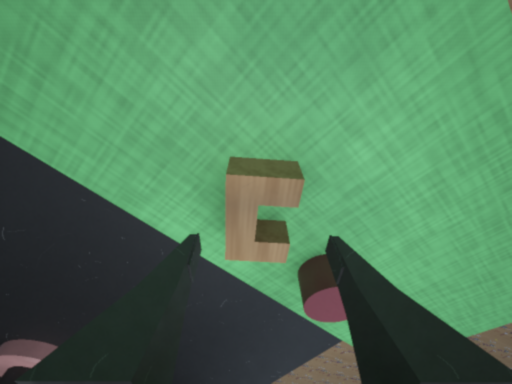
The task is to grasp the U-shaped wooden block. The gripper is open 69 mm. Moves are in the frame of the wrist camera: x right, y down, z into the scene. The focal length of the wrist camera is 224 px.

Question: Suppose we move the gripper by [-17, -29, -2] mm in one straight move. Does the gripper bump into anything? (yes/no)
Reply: no

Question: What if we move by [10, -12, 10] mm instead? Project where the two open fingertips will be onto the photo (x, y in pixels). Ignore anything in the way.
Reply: [222, 217] and [338, 219]

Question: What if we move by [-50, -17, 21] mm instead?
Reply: [131, 207] and [239, 208]

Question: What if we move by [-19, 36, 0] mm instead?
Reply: [165, 307] and [292, 308]

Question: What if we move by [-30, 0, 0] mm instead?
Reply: [146, 241] and [272, 243]
